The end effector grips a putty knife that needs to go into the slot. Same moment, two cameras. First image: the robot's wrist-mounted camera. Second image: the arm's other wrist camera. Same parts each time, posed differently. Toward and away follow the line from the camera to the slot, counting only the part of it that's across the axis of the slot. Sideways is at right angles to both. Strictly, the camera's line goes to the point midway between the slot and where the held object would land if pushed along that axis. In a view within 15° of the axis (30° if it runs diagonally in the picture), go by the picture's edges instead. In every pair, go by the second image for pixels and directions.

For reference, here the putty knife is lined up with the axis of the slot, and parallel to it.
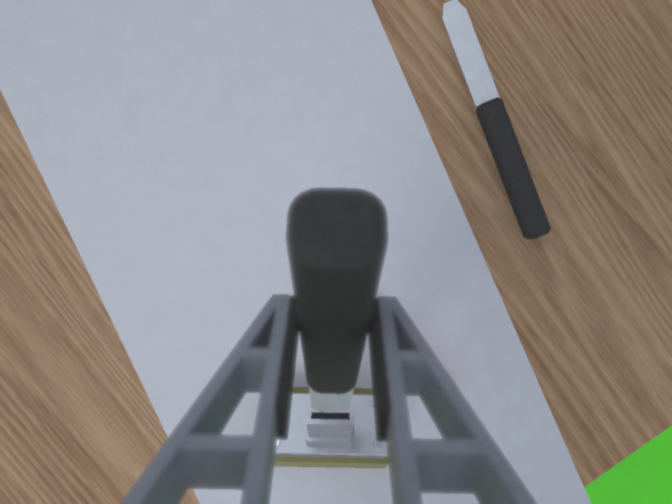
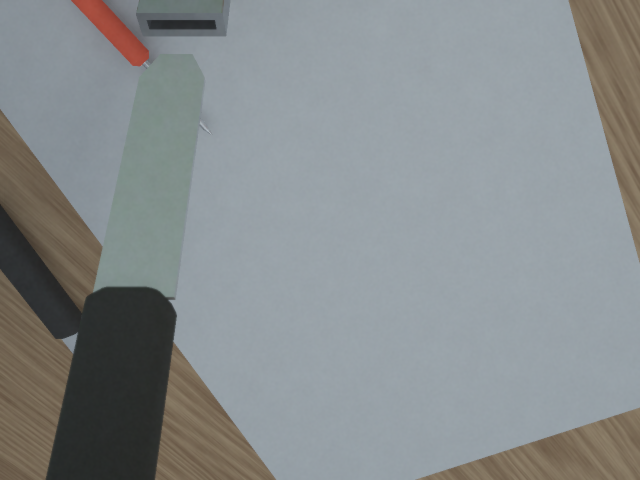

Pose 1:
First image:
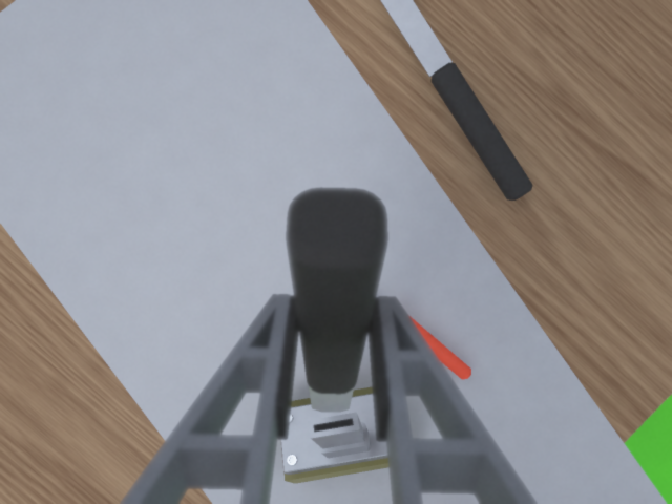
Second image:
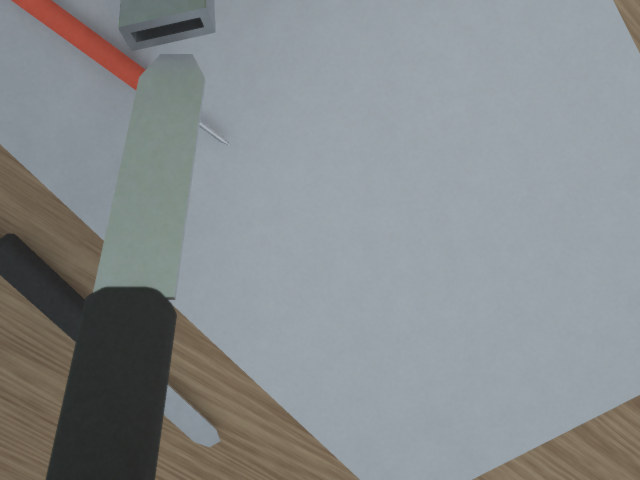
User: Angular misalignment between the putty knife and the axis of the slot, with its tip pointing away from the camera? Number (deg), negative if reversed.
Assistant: -2.2

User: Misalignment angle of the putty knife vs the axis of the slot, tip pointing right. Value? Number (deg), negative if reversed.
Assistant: 6.7

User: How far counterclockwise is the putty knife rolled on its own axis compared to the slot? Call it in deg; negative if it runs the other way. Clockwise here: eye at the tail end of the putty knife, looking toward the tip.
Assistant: -9.4

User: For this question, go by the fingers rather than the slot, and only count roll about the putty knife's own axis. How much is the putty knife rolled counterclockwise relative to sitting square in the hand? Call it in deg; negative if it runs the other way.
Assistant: 0.0

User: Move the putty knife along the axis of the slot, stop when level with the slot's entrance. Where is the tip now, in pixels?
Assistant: (176, 46)

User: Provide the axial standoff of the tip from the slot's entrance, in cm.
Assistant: 0.29 cm

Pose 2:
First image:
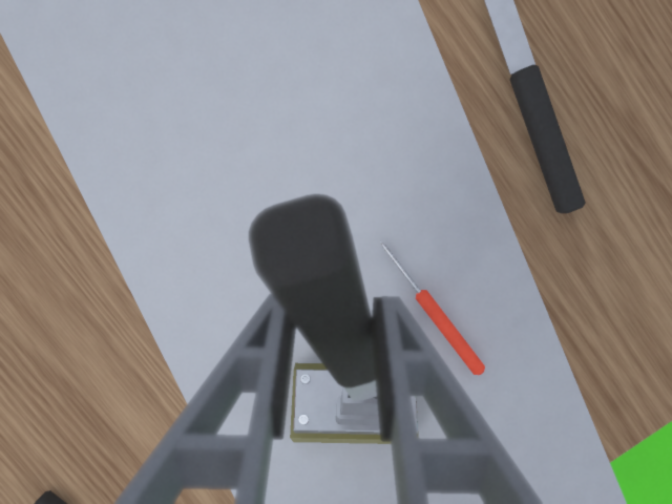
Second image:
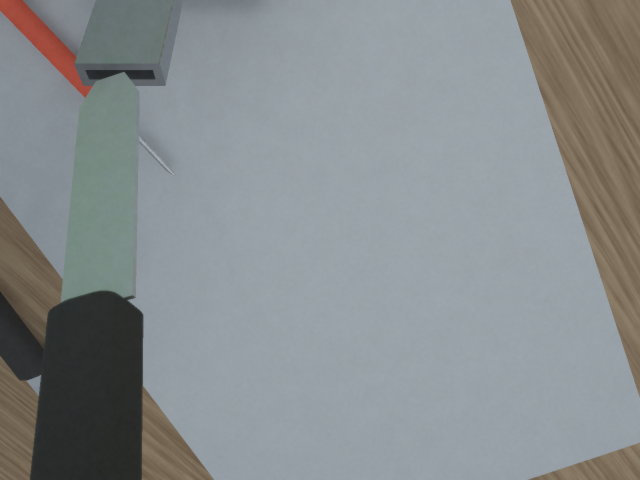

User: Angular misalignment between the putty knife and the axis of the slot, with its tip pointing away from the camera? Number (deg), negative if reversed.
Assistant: 4.1

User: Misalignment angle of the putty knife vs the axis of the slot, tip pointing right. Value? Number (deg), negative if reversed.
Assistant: -7.9

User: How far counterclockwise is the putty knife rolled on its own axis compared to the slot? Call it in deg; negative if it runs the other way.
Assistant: 15.0

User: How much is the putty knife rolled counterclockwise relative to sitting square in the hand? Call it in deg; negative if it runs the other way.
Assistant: 15.0

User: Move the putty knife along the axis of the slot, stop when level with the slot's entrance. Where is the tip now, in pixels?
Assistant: (112, 70)

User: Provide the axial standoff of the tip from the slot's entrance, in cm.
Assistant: 0.27 cm

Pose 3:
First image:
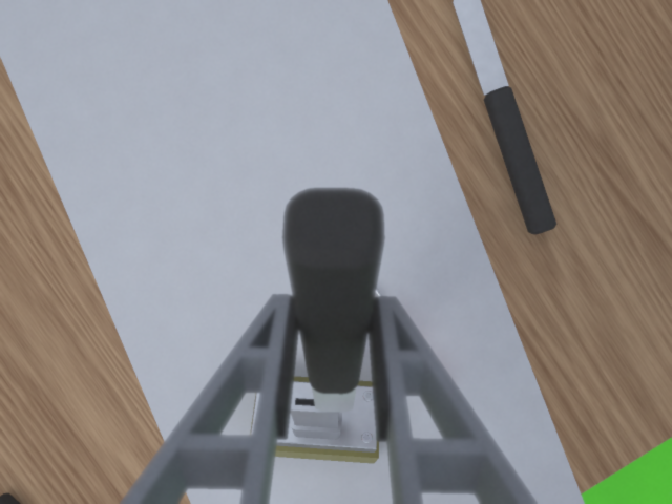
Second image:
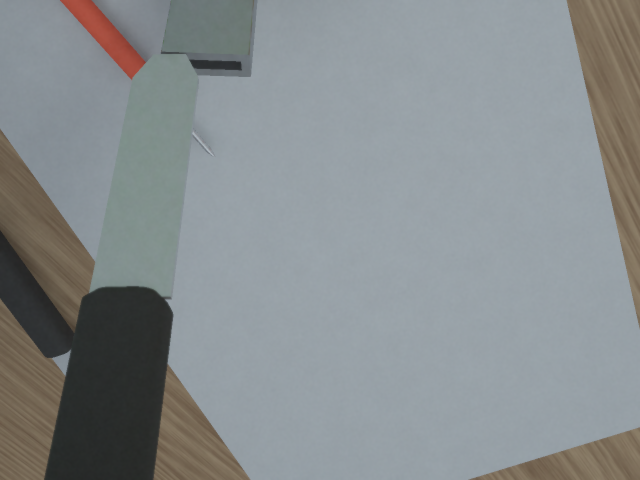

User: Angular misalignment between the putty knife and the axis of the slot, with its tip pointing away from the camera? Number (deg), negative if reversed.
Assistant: 0.3

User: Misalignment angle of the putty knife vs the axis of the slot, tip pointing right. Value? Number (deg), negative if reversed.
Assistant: -0.8

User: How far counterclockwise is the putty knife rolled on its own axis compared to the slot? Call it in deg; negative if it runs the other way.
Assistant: 2.8

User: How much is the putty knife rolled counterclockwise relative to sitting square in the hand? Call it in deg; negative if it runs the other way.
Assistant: 0.0

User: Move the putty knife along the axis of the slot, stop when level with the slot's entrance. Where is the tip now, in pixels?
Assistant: (170, 53)

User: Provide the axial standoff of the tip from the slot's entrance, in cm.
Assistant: 0.04 cm
